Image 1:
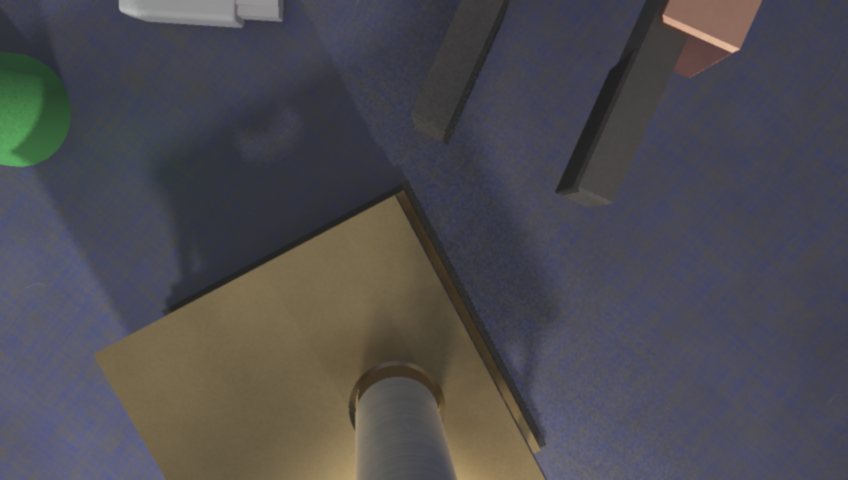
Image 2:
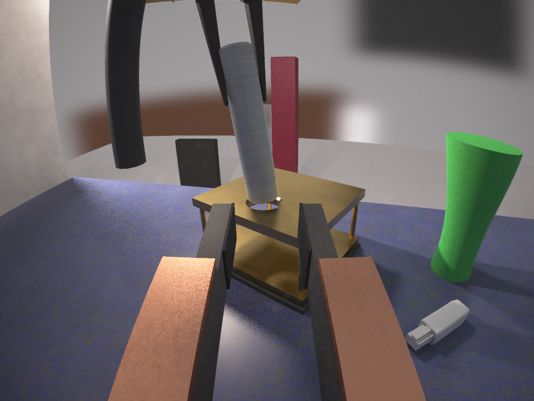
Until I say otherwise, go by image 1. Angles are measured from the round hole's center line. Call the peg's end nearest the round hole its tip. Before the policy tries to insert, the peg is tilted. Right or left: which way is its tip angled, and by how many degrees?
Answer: Left, 8 degrees
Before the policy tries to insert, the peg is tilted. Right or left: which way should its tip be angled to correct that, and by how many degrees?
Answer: Right, 8 degrees
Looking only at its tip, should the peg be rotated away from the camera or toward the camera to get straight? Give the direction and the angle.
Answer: Away from the camera, 4°
